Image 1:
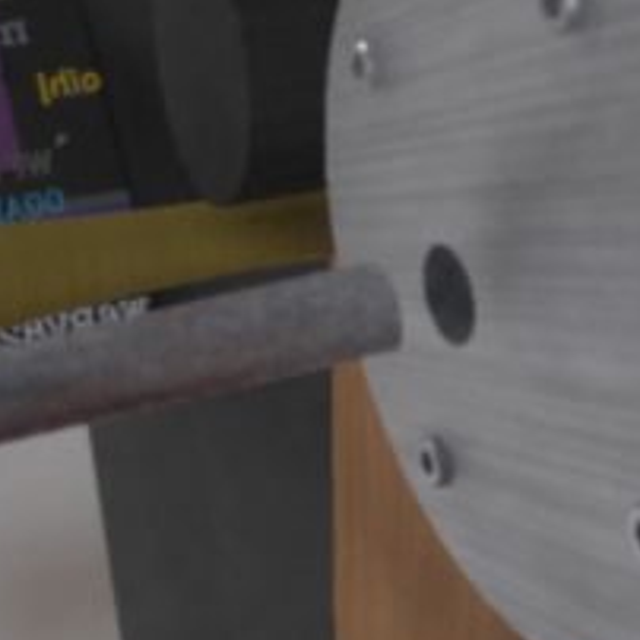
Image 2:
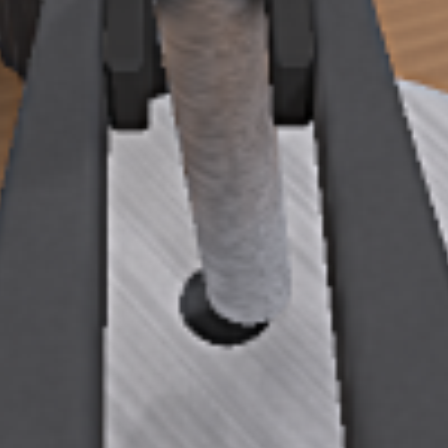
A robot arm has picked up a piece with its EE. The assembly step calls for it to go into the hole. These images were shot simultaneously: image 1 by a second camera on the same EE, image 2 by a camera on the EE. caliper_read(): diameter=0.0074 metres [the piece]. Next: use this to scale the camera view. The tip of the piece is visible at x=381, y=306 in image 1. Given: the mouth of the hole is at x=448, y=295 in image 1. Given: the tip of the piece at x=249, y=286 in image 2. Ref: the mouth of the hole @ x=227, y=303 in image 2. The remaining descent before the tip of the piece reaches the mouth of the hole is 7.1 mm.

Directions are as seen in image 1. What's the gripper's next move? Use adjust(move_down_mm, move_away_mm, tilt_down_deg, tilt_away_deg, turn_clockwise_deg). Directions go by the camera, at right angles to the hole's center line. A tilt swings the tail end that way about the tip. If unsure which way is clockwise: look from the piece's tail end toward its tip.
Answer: adjust(0.1, 2.7, -2, -2, 0)
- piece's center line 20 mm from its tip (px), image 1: x=142, y=362
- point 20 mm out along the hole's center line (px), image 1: x=218, y=338
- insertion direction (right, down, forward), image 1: [0.98, -0.16, 0.14]
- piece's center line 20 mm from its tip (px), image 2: x=232, y=170
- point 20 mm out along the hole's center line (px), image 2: x=222, y=194
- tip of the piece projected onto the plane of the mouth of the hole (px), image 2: x=250, y=320
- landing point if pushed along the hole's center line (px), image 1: x=462, y=290
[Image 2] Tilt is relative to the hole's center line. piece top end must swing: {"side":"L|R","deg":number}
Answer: {"side":"R","deg":3}
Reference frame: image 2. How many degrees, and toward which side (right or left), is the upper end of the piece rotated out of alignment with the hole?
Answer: 3° to the left
